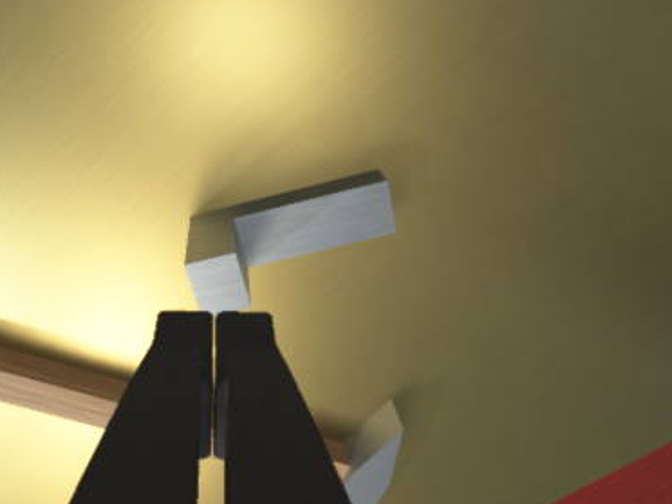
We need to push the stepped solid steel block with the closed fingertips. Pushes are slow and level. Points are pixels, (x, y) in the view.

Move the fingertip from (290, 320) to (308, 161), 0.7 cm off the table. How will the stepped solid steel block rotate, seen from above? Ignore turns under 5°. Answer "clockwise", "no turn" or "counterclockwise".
counterclockwise
